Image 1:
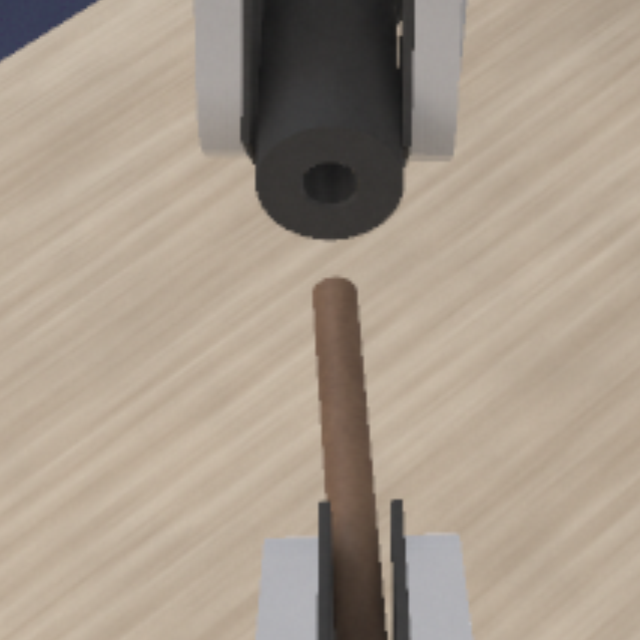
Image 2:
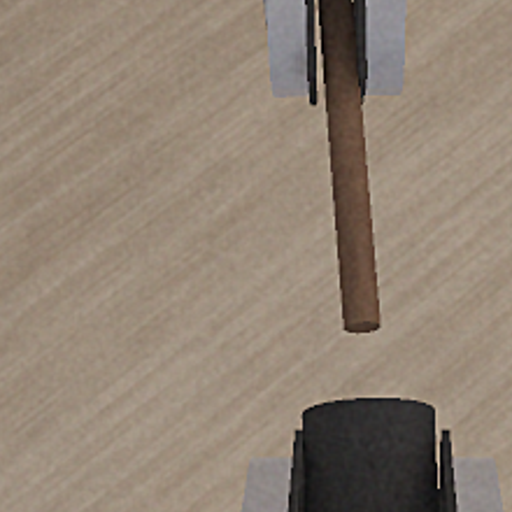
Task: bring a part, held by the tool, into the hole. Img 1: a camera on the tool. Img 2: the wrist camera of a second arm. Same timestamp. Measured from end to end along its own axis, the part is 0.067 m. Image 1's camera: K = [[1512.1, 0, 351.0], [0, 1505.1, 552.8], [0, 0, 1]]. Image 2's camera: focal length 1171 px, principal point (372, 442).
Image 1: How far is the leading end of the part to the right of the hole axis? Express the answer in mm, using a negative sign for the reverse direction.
+0.4
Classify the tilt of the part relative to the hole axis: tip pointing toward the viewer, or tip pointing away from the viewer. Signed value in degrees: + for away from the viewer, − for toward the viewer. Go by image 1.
-1
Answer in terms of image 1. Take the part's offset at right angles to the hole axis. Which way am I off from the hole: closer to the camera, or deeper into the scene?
Deeper into the scene.
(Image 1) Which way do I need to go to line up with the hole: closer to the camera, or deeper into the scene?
Closer to the camera.
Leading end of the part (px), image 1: (334, 292)
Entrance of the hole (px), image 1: (329, 185)
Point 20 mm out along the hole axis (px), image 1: (331, 335)
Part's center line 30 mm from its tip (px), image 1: (354, 549)
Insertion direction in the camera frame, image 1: [-0.01, -0.83, 0.56]
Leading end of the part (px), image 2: (362, 327)
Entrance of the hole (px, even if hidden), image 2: (368, 412)
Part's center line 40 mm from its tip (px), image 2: (336, 18)
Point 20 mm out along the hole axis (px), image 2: (363, 242)
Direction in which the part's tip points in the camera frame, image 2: [0.08, 0.98, -0.21]
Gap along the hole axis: 11.0 mm
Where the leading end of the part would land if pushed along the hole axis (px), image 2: (365, 419)
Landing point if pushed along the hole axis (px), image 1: (333, 214)
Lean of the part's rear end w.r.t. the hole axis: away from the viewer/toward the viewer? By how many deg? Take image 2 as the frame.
Away, 1°
